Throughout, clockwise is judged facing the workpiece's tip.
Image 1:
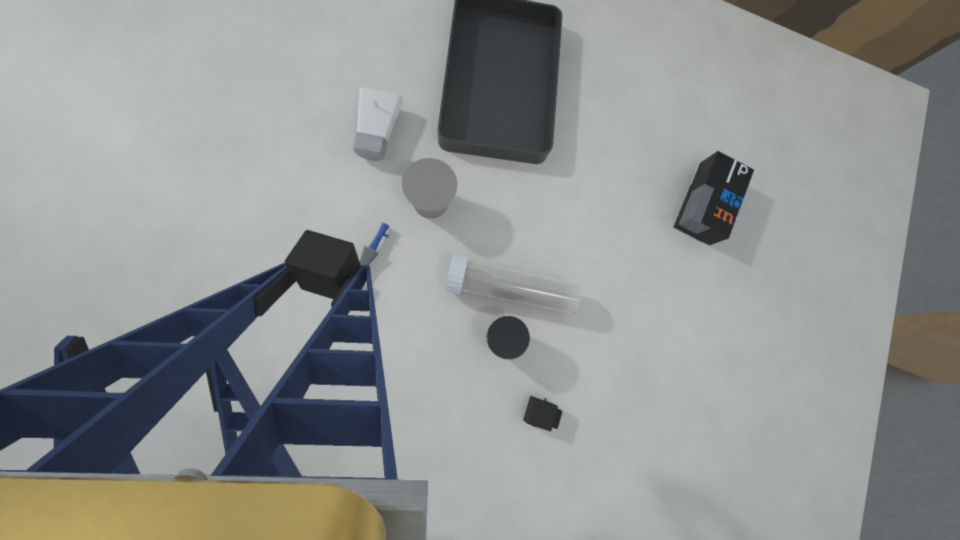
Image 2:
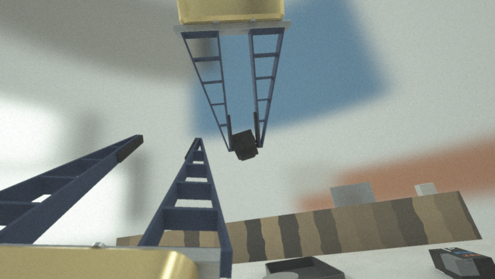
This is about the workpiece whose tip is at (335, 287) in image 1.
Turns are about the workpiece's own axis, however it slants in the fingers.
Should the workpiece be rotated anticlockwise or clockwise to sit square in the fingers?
clockwise
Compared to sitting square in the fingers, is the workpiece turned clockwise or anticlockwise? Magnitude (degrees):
anticlockwise, 15.7°
